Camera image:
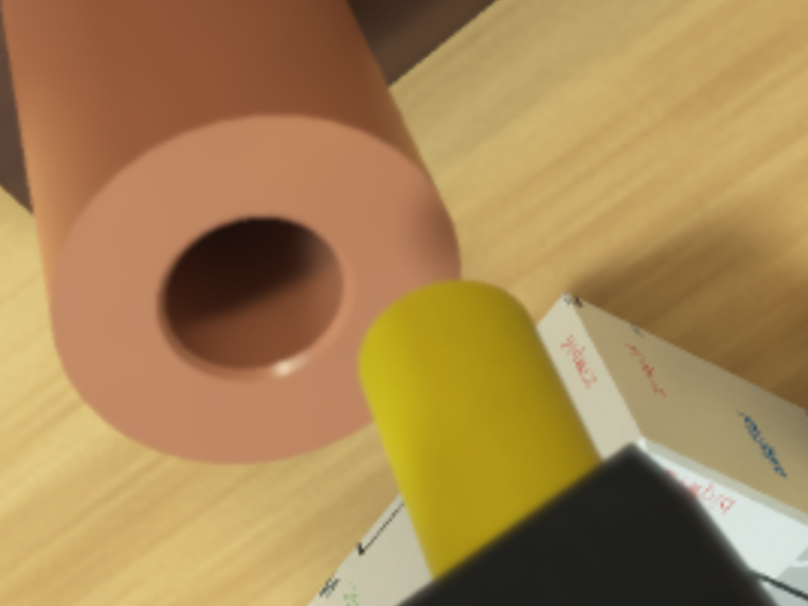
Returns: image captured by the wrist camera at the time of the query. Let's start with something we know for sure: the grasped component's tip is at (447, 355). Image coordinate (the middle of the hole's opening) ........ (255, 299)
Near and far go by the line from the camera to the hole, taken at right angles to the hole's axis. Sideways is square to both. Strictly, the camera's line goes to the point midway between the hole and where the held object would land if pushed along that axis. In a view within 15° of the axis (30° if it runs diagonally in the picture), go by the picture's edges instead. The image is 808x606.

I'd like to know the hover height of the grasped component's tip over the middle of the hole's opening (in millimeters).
8 mm

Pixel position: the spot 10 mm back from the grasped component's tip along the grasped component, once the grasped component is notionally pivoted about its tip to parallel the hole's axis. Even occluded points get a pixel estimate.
(501, 480)

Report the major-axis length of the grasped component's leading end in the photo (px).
182 px

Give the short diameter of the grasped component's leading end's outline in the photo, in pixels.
142 px

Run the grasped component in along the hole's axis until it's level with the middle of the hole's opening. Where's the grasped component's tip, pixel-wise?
(411, 272)

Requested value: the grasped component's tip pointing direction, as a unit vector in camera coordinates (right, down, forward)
[-0.04, -0.55, 0.83]

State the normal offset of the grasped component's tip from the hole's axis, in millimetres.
8 mm
